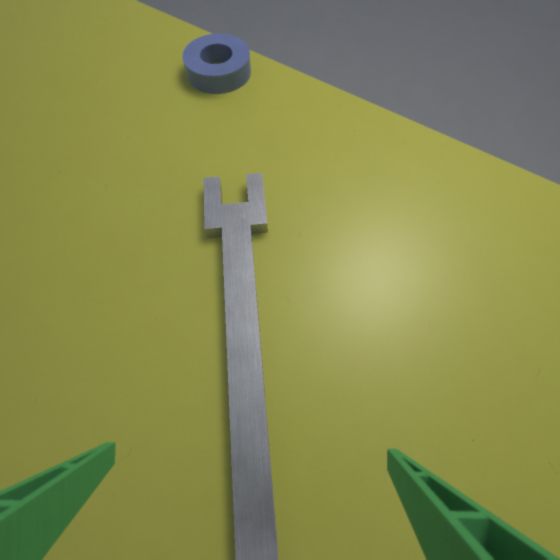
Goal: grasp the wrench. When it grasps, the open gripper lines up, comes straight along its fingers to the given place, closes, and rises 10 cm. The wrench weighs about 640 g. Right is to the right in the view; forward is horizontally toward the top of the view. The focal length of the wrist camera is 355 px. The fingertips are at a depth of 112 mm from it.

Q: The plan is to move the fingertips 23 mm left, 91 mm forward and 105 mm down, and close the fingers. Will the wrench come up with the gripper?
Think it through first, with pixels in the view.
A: Open fingertips: [172, 305] and [295, 307]
Their height above the table: 7 mm
Way in: clear.
The fingers overlap it by 8 mm from their tips.
Width at the pads: 22 mm
Once gripped, the pads press on it about 5° from head-on.
Weight: about 640 g
Center of mass: [242, 313]
The pads can hold that.
Answer: Yes.

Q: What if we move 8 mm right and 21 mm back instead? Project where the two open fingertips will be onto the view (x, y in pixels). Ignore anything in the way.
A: [127, 532] and [423, 540]
